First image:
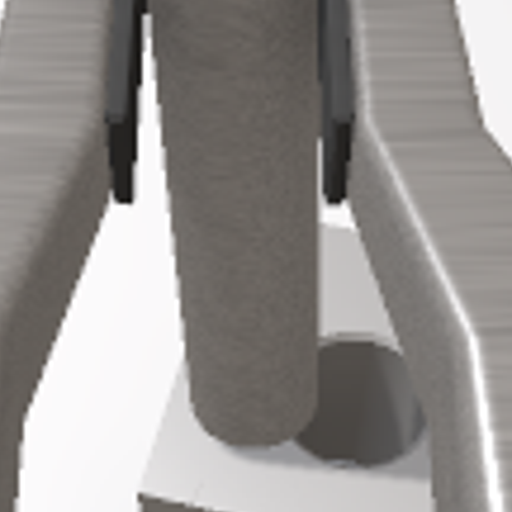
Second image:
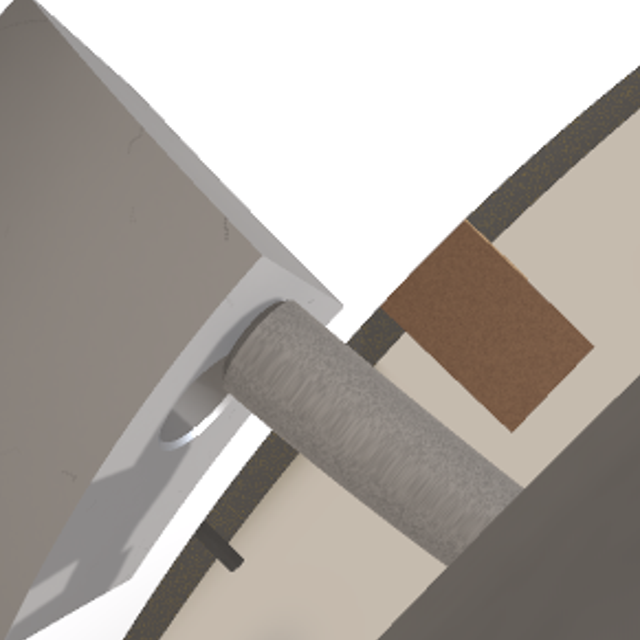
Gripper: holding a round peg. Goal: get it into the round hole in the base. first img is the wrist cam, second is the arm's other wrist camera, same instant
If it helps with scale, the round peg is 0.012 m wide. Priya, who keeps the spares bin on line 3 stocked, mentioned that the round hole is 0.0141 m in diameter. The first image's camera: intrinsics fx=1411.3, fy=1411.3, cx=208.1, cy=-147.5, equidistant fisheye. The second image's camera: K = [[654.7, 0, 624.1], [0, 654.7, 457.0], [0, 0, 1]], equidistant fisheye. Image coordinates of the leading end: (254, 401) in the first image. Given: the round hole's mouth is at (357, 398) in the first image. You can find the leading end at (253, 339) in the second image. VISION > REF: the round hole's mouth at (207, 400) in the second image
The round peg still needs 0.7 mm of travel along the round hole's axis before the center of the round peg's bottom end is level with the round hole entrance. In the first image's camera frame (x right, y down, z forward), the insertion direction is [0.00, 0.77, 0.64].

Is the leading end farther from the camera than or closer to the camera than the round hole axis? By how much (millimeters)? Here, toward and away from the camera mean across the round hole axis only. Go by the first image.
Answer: 1.8 mm closer
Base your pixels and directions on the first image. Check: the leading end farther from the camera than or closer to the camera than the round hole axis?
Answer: closer
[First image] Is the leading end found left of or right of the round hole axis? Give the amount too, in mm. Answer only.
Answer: 9.6 mm left
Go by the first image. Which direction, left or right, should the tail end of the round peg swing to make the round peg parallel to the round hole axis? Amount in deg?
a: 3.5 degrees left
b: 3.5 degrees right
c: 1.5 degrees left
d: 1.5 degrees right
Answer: b
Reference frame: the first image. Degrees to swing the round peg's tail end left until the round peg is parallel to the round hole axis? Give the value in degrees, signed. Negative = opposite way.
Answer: -3.5
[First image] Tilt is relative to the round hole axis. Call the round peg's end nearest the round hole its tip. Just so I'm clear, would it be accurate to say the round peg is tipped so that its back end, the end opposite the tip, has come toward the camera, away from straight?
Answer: No
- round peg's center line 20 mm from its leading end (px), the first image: (247, 271)
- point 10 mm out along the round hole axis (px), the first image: (365, 346)
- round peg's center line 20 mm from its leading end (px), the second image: (393, 456)
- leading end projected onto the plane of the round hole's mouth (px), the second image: (248, 334)
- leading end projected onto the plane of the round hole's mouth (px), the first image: (254, 405)
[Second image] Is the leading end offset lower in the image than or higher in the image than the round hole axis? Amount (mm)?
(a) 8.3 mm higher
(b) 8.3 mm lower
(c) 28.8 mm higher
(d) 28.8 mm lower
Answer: a
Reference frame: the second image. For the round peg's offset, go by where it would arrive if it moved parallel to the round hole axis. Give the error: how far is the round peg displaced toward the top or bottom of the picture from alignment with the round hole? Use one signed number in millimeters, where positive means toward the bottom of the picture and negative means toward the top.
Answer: -8.3 mm
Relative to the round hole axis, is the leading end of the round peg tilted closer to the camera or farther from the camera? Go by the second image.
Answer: closer
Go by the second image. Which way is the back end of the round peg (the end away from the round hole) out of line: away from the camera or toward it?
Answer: Away from the camera
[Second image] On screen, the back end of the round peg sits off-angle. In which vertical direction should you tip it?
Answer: Down
